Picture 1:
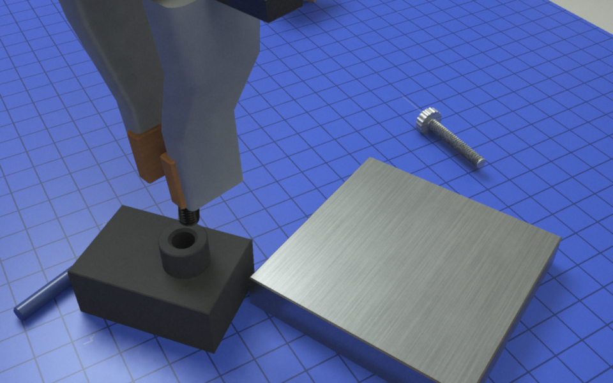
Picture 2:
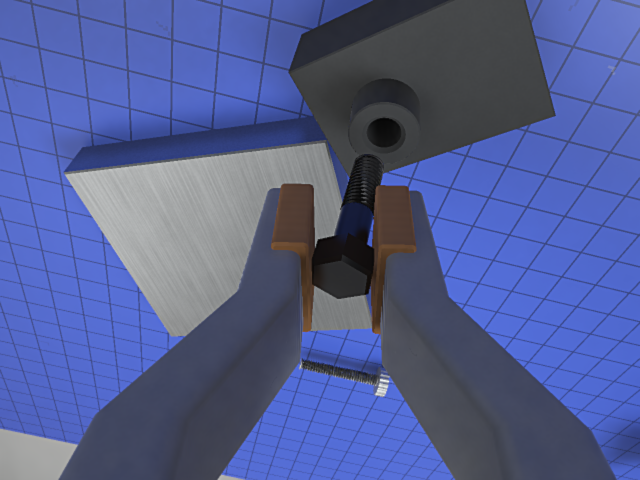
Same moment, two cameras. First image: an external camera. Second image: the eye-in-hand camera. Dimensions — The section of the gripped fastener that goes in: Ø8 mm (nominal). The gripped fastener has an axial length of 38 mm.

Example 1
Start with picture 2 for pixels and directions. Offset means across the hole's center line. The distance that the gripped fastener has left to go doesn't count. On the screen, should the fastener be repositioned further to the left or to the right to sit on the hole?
It should be repositioned further to the right.
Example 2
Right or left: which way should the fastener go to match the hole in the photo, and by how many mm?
Right, 3 mm
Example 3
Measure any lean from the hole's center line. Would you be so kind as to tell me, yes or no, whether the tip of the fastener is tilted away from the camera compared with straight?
No
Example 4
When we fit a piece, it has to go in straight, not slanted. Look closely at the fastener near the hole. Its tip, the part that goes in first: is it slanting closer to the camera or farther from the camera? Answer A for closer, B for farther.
A
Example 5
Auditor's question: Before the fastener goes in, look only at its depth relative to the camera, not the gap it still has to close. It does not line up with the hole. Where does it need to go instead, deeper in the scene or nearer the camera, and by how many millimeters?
Nearer the camera, 2 mm
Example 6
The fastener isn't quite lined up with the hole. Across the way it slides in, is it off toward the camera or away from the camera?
away
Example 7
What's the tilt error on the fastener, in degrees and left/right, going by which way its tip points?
5° right
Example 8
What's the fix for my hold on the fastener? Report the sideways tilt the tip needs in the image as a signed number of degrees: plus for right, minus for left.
-5°
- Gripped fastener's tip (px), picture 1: x=188, y=219
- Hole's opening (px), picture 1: x=182, y=238
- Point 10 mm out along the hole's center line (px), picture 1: x=179, y=219
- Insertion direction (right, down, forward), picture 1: [-0.01, 0.74, 0.67]
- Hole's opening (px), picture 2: x=383, y=135
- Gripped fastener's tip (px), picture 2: x=369, y=165
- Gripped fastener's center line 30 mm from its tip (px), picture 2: x=346, y=253
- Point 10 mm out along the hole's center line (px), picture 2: x=382, y=157
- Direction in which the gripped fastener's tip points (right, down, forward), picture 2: [0.21, -0.72, 0.66]
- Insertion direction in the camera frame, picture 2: [0.12, -0.70, 0.71]
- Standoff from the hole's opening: 11 mm
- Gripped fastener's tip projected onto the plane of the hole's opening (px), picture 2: x=371, y=141
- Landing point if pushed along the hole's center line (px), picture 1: x=192, y=239
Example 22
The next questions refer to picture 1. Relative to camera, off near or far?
Near
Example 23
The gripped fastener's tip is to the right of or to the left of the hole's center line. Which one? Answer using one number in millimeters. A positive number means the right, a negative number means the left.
3
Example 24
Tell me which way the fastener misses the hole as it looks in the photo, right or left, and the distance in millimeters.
Right, 3 millimeters
